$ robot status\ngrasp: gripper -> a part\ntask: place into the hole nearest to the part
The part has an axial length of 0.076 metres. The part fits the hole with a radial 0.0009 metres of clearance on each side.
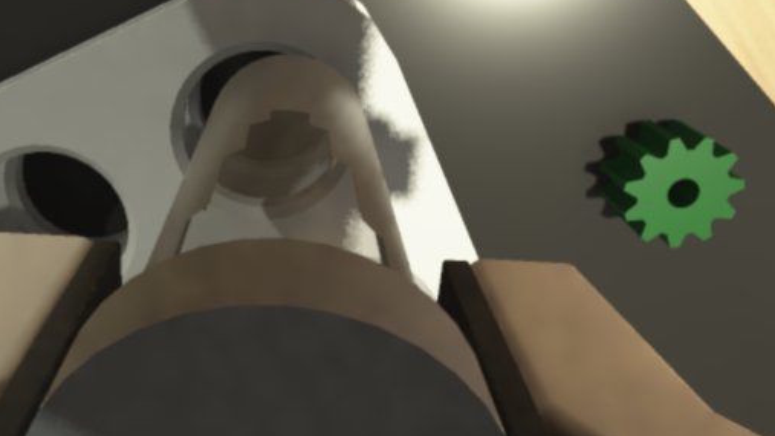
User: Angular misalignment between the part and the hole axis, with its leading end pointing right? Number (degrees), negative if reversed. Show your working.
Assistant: Leading end at [288, 130]
50 mm back along its center line: [279, 293]
If it were straight, that would be at [279, 293]
The difference has a component of 0.0 px right
At about 11.79 px/mm, that's 0.0 / 11.79 = 0.0 mm
Its back end leans asin(0.0 / 50) = 0° that way
So: 0
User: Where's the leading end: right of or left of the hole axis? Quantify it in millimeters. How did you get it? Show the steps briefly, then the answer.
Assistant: Leading end at [288, 130], hole at [262, 134]
Gap along the axis ≈ 1.4 mm
Pushed straight in, it lands at [288, 127]
Its miss has a component of 25.5 px right
Scale that way ≈ 6.8 px/mm
Offset = 25.5 / 6.8 = 3.8 mm
So: right, 3.8 mm
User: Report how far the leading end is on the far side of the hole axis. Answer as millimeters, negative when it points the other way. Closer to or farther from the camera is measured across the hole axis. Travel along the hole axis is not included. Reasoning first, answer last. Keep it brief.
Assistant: Leading end at [288, 130], hole at [262, 134]
Gap along the axis ≈ 1.4 mm
Pushed straight in, it lands at [288, 127]
Its miss has a component of 9.4 px towards the camera
Scale that way ≈ 6.56 px/mm
Offset = 9.4 / 6.56 = 1.4 mm
So: -1.4
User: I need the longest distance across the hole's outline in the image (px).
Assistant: 164 px
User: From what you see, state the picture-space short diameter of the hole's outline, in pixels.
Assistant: 157 px
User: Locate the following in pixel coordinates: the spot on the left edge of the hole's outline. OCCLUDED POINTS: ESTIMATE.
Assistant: [180, 125]
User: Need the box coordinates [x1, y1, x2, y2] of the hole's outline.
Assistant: [180, 52, 344, 210]
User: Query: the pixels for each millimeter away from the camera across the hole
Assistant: 6.5
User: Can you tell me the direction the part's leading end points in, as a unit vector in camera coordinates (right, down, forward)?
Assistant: [0.02, -0.36, 0.93]
